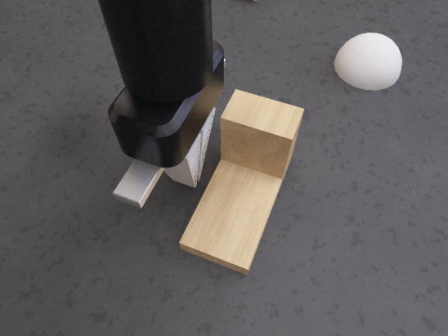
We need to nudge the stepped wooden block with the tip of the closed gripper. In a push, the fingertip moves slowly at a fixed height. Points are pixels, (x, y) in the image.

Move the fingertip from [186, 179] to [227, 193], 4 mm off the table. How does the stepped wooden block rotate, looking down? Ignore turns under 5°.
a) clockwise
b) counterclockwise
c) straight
b
